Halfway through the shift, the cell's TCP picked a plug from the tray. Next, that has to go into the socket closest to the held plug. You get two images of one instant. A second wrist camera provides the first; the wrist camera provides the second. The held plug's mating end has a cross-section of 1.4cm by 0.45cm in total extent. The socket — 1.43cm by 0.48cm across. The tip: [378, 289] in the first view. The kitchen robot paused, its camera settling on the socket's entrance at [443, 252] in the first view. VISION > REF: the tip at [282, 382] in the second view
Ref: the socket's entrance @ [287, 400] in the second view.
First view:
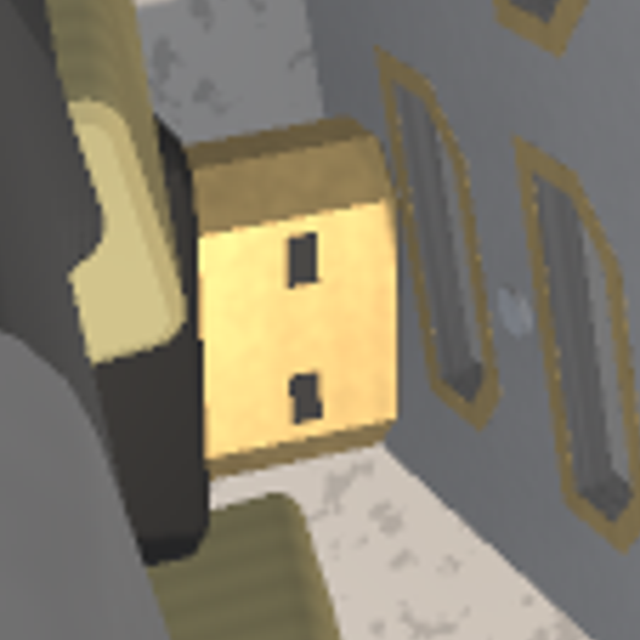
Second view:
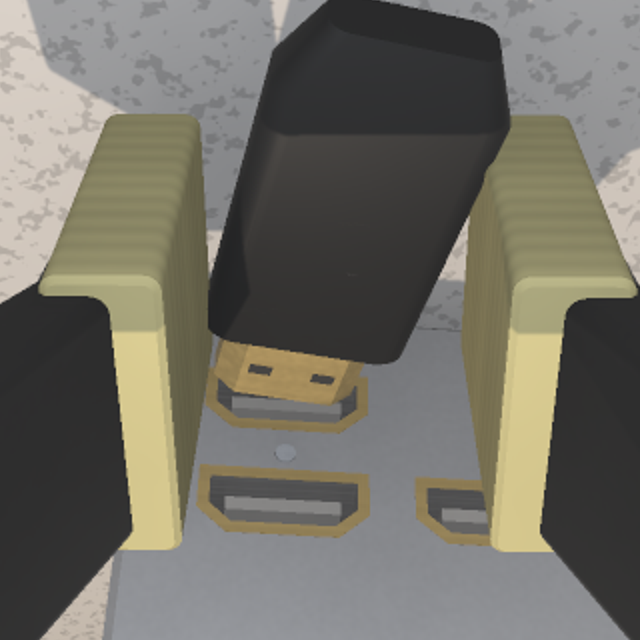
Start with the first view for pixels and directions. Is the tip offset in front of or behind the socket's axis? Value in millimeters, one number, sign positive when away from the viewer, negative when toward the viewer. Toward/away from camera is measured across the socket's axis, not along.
+0.5
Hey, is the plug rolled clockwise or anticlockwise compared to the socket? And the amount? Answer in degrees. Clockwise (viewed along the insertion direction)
0 deg
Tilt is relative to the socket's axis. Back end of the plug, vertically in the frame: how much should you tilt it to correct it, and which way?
8°, down
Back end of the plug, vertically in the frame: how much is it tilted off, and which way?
8°, up
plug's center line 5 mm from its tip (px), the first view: [266, 311]
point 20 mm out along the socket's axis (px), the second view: [303, 274]
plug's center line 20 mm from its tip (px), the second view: [332, 249]
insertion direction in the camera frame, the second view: [-0.10, 0.65, 0.76]
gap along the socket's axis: 3.0 mm
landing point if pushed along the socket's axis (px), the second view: [280, 398]
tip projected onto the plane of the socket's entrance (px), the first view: [443, 265]
